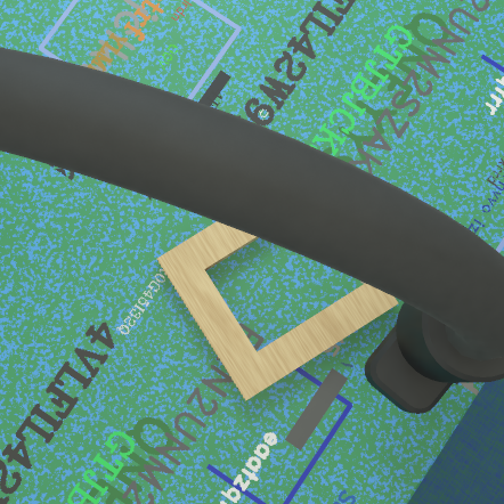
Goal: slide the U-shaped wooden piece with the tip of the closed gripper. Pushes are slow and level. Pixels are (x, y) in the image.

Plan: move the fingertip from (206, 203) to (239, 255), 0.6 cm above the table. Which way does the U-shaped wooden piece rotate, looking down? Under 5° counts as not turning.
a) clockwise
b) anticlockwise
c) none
c
